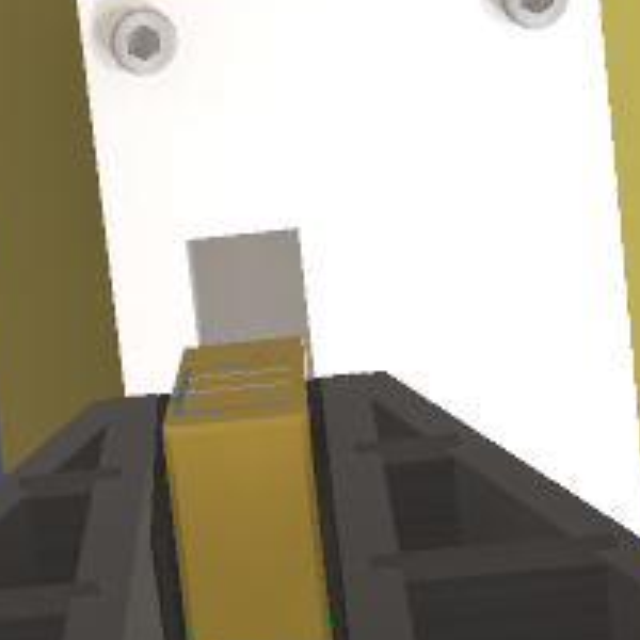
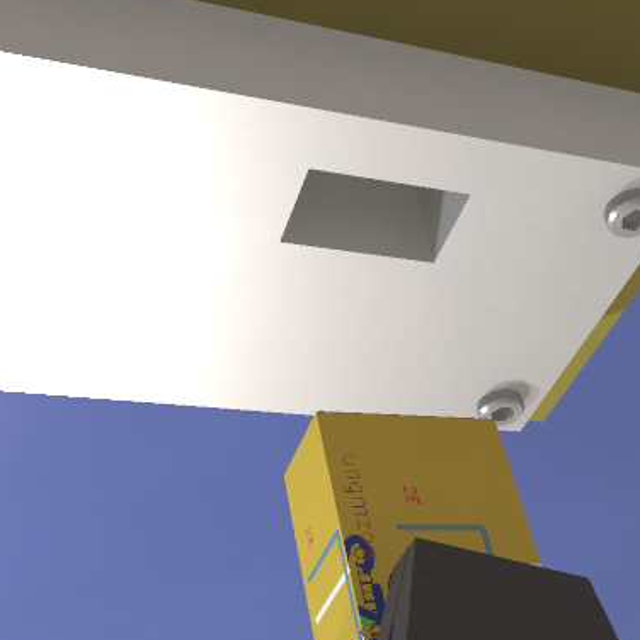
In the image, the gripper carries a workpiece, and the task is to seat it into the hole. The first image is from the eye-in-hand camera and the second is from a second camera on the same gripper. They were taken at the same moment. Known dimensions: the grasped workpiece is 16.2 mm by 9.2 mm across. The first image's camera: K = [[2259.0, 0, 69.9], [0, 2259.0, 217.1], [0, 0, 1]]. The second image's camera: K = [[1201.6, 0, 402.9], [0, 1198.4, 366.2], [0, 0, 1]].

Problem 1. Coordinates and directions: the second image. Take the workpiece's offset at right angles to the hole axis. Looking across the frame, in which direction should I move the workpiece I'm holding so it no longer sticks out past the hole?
To the right.
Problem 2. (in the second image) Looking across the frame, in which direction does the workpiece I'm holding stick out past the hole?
To the left.
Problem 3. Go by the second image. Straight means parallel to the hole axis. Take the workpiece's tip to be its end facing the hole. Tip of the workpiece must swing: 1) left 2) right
2
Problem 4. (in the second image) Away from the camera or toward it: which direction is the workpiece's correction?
Away from the camera.
